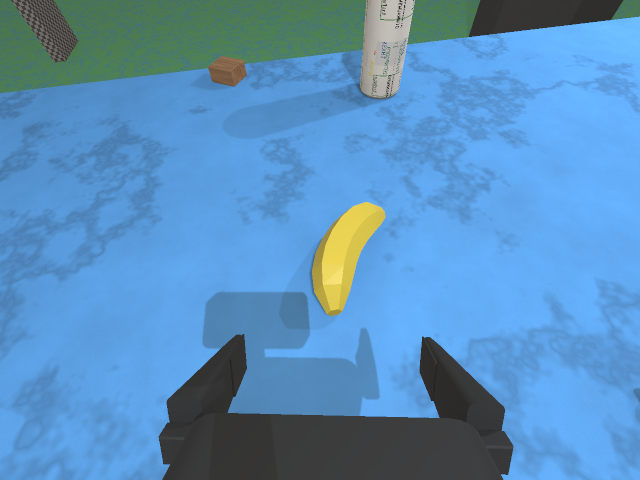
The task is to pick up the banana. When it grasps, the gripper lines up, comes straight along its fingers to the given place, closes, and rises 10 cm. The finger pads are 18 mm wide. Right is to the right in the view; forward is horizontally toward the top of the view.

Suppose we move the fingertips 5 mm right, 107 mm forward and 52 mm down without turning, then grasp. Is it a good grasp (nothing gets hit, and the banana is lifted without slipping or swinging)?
No

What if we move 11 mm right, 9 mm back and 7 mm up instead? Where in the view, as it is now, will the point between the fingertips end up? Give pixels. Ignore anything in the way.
(359, 370)

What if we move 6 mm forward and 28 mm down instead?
(331, 355)
